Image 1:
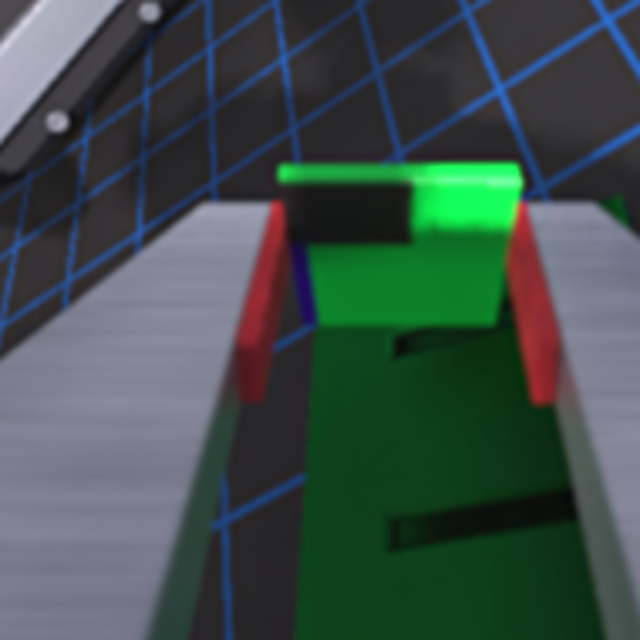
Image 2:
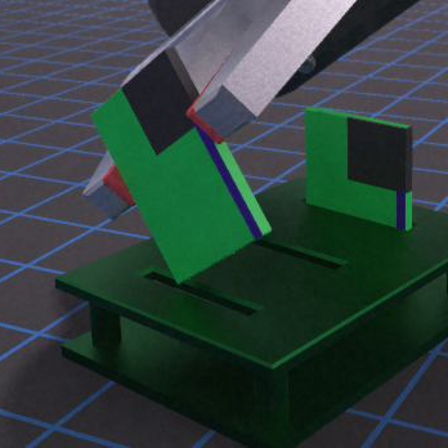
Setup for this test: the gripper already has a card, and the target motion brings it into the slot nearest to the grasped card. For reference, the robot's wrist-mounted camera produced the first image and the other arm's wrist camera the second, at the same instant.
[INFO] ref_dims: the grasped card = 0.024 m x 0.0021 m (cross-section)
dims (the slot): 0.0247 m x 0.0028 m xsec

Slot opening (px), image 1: (467, 323)
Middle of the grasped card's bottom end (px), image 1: (398, 317)
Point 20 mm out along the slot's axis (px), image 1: (376, 264)
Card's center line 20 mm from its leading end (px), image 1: (398, 235)
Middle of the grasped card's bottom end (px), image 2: (223, 259)
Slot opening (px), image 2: (197, 289)
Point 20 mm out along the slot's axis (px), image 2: (191, 173)
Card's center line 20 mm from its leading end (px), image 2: (164, 147)
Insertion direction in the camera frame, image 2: [0.02, 0.97, 0.26]
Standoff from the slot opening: 7 mm
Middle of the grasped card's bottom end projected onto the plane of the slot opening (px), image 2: (225, 299)
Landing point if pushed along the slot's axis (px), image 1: (428, 335)

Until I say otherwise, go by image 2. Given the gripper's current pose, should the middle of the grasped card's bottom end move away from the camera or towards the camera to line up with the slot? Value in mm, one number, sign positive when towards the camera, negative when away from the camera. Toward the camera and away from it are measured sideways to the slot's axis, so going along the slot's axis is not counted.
-4

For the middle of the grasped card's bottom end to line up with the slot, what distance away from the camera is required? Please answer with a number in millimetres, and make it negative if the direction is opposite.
4

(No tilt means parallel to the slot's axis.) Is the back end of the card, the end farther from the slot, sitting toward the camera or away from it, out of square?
Away from it

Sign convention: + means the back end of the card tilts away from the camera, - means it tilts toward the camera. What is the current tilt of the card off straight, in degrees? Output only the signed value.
+25

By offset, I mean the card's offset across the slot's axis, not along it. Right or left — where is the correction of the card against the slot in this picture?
Left

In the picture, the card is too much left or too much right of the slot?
Too much right

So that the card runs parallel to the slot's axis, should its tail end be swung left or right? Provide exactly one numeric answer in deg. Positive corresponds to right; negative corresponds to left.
25

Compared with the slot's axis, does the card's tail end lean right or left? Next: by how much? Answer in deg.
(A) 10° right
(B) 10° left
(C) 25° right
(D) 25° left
D

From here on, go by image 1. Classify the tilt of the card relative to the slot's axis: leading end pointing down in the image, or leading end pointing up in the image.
Down

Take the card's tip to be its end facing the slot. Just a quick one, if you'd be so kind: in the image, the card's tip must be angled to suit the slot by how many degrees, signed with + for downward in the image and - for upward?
-22°
